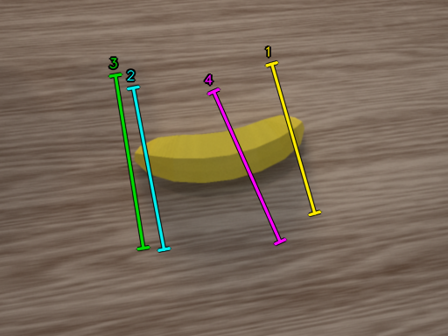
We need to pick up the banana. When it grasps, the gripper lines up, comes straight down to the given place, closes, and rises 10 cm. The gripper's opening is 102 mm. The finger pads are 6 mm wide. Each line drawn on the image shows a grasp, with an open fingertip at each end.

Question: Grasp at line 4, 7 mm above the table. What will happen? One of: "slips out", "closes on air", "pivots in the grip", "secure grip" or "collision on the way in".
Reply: secure grip
